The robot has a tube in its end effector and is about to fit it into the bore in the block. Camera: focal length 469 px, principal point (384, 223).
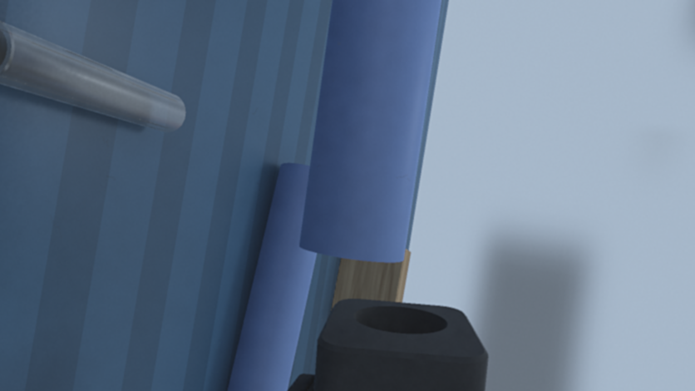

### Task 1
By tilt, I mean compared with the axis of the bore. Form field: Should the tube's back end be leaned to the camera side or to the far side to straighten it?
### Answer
The back end should be leaned 2° to the camera side.
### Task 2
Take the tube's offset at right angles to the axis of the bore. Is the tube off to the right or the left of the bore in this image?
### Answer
The left
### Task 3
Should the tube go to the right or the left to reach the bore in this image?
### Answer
The right
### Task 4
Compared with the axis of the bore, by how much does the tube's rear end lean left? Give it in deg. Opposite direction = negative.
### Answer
-3
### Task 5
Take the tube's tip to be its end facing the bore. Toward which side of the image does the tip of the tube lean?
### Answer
Left
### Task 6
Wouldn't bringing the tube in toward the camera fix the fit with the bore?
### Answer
No
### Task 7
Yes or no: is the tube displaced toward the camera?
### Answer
Yes
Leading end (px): (351, 252)
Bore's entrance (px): (400, 318)
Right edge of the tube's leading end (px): (403, 259)
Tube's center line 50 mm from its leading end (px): (381, 39)
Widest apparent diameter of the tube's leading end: 105 px
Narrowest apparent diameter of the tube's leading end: 12 px
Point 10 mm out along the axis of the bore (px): (403, 282)
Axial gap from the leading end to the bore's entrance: 19 mm
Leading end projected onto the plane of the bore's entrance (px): (345, 332)
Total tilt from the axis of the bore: 4°
